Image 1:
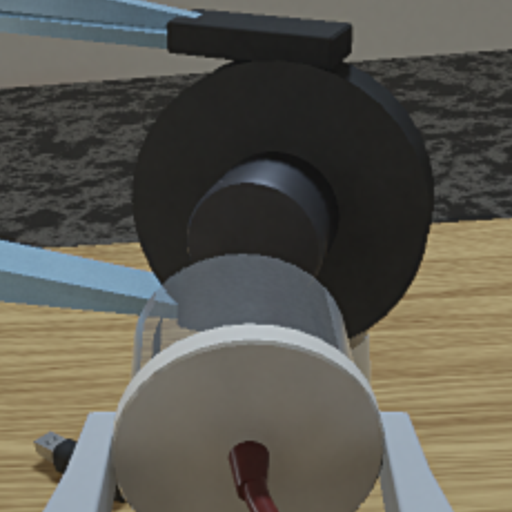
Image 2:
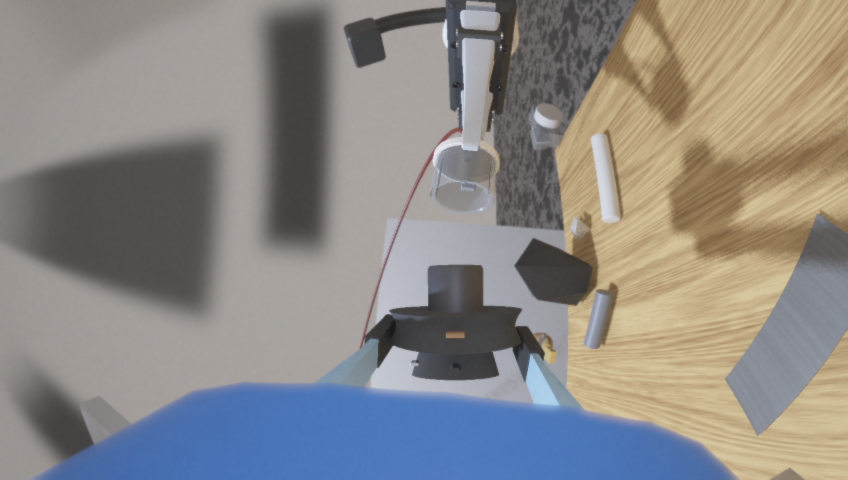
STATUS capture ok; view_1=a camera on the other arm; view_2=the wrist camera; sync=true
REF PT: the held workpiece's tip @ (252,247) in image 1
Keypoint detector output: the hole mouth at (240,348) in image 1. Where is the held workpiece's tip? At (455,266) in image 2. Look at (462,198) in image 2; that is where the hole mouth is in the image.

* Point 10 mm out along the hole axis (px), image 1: (237,311)
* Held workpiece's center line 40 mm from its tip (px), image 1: (297,183)
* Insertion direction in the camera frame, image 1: [0.05, 0.48, -0.88]
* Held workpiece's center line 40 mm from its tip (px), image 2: (455,357)
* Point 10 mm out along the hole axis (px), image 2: (459,217)
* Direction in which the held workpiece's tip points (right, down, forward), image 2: [0.00, -0.99, 0.14]
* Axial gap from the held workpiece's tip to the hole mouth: 3.20 cm
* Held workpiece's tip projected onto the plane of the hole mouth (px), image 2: (463,202)
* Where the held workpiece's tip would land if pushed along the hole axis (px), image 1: (264,350)

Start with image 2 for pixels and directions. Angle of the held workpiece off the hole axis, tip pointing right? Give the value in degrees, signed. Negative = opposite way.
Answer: -8

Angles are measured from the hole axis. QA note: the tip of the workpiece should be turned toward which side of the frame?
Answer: Right

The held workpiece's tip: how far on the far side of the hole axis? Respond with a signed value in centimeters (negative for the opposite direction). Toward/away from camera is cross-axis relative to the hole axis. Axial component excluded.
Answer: 0.34

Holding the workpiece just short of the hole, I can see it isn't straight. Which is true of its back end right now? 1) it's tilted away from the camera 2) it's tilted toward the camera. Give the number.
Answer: 1

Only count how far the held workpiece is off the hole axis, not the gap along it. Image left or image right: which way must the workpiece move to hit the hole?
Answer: Image left

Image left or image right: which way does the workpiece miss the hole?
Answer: Image right

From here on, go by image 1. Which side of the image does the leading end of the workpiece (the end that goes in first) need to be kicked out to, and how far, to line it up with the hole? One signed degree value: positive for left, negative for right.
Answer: -16°
